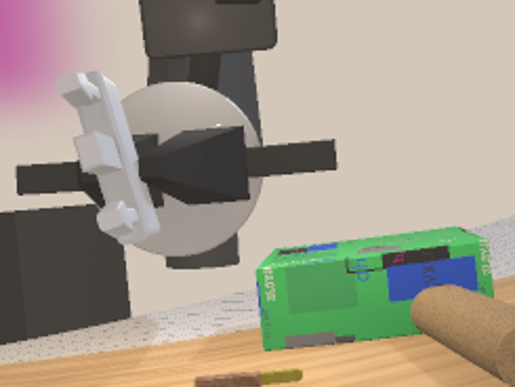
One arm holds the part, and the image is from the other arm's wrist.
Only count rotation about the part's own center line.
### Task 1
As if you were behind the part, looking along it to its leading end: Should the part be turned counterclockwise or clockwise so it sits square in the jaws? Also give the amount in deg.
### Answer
counterclockwise, 13°

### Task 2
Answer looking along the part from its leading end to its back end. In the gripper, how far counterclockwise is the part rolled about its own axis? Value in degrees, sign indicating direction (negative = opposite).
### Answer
13

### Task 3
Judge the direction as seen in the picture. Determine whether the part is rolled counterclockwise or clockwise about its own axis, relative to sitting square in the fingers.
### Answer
counterclockwise

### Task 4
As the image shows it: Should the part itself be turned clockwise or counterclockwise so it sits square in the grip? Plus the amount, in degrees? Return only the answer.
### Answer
clockwise, 13°
